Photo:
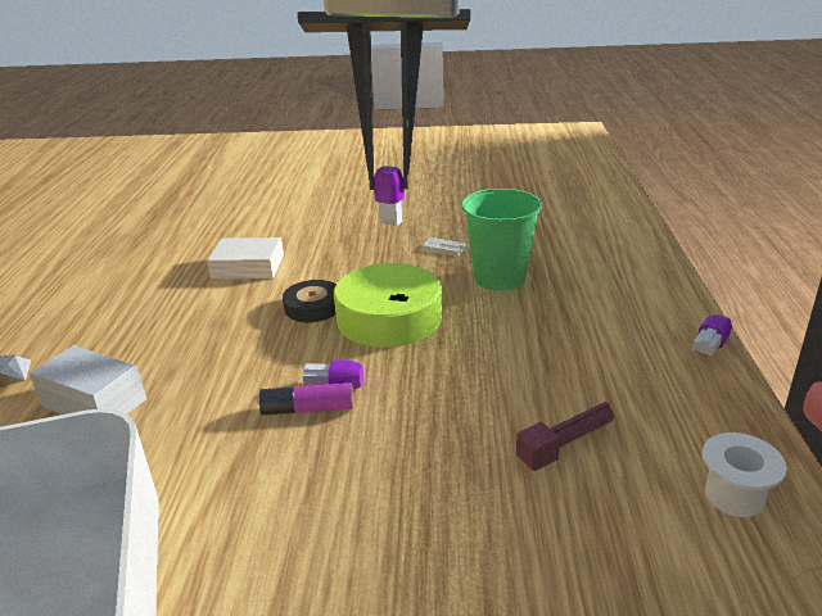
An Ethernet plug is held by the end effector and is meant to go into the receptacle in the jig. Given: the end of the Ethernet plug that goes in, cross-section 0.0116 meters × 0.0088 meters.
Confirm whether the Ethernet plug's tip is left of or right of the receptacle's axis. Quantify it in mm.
left, 1.8 mm
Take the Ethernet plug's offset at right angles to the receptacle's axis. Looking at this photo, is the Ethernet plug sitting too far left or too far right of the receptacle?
It's sitting too far left.
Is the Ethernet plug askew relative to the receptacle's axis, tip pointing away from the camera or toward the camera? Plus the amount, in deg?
toward, 0.5°
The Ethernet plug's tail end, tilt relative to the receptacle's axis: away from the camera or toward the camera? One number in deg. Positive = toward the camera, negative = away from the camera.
-0.5
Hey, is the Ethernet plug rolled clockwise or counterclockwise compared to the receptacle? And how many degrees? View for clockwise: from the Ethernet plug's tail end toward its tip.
Hard to tell from this view: somewhere between 36.0° clockwise and 6.0° clockwise. I'd look again from closer, or from another side.
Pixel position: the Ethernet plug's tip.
(391, 222)
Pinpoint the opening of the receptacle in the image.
(398, 298)
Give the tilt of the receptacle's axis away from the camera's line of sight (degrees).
59.5°
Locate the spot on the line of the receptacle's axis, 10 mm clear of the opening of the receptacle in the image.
(397, 284)
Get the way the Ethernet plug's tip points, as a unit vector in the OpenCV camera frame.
[0.04, 0.86, 0.50]
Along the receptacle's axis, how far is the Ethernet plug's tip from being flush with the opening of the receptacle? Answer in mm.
52.6 mm
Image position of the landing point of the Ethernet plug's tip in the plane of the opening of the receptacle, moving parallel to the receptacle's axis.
(395, 299)
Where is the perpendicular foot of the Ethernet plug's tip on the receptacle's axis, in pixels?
(393, 221)
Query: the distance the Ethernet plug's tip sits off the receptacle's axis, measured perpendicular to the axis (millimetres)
2.4 mm
